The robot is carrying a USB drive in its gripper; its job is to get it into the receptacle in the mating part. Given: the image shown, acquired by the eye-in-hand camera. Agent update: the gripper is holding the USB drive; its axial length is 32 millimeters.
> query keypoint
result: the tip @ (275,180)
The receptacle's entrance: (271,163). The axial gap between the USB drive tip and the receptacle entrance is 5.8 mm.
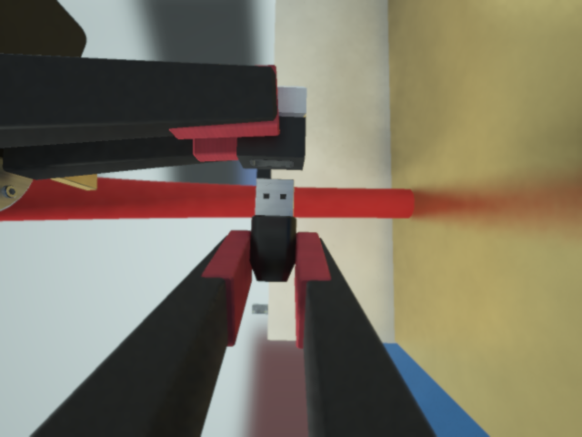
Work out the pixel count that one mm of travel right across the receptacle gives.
3.0
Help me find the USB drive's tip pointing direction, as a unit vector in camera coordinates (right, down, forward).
[0.03, -0.99, 0.12]
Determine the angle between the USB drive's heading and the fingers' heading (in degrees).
67 degrees
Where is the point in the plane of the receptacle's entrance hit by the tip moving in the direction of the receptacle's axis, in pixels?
(276,163)
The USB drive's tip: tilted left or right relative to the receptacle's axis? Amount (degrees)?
0 degrees
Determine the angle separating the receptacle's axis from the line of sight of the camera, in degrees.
72 degrees
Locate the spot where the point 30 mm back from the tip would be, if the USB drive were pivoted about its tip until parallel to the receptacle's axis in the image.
(272,274)
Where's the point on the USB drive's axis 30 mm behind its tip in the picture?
(272,274)
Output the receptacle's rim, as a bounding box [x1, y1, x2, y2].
[251, 160, 291, 166]
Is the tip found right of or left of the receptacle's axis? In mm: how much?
right, 1.4 mm
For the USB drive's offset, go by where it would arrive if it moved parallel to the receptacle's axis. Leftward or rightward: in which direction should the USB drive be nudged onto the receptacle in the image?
Leftward
